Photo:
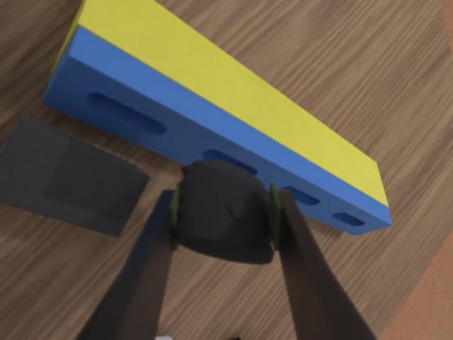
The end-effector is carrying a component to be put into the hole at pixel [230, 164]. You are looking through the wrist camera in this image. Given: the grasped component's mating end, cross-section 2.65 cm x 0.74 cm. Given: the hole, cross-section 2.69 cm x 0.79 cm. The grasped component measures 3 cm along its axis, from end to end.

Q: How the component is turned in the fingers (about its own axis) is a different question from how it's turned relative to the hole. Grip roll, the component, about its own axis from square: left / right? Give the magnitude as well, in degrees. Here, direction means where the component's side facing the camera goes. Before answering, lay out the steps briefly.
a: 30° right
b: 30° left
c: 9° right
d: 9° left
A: Across its leading end, its midline runs from (213, 160) to (243, 172)
Square in the fingers, that would run from (211, 166) to (246, 167)
So it's rolled about 30° right
=> a
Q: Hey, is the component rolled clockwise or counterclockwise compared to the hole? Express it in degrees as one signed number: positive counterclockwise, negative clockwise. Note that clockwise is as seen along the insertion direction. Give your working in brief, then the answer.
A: Across its leading end, its midline runs from (213, 160) to (243, 172)
Matched to the hole, that would run from (215, 159) to (241, 174)
So it's rolled about 11° counterclockwise
=> 11
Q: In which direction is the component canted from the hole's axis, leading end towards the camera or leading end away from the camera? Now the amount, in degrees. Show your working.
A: If it were straight, the component would be seen about 59° from end-on
It's seen about 52° from end-on
Its rear end leans 59 - 52 = 7° towards the camera, so its leading end points away from the camera
=> Away, 7°
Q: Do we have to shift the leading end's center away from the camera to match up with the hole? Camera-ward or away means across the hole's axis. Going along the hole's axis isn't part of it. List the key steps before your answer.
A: Leading end at (228, 166), hole at (230, 164)
Gap along the axis ≈ 11.4 mm
Pushed straight in, it lands at (228, 138)
Its miss has a component of 25.2 px towards the camera
Scale that way ≈ 1.5 px/mm
Offset = 25.2 / 1.5 = 16.8 mm
=> Yes
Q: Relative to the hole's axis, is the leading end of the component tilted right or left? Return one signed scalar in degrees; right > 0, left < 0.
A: 1
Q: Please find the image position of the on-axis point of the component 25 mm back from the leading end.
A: (227, 236)
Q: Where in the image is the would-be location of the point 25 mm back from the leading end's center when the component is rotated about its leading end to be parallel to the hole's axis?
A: (229, 240)
